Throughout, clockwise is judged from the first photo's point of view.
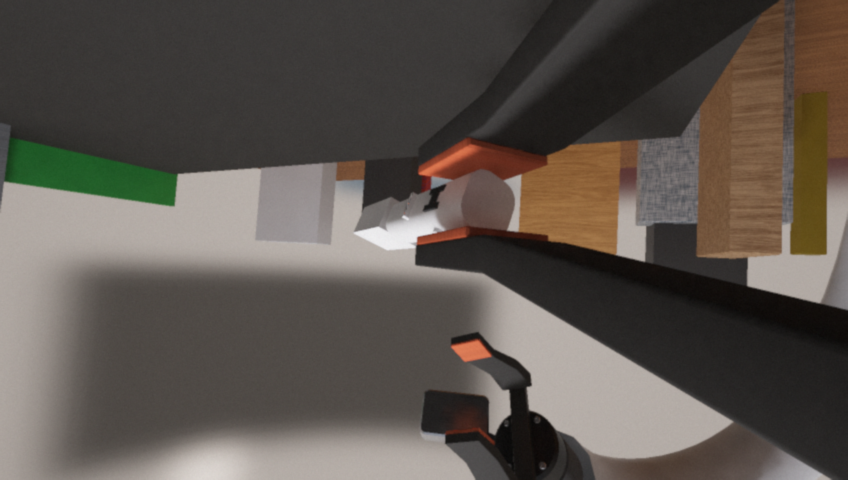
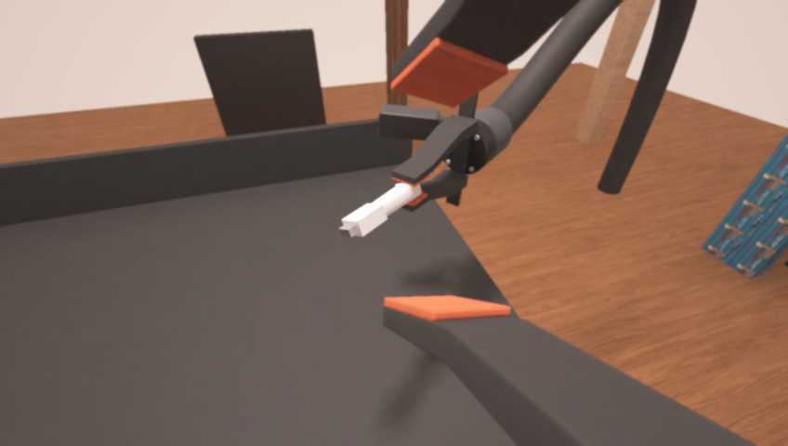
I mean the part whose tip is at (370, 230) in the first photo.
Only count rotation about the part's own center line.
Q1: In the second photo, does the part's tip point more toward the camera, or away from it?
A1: toward
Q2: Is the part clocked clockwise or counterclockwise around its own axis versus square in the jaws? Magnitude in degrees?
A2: 21° clockwise
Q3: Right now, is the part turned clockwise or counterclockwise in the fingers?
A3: clockwise
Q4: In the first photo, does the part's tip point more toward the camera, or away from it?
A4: away
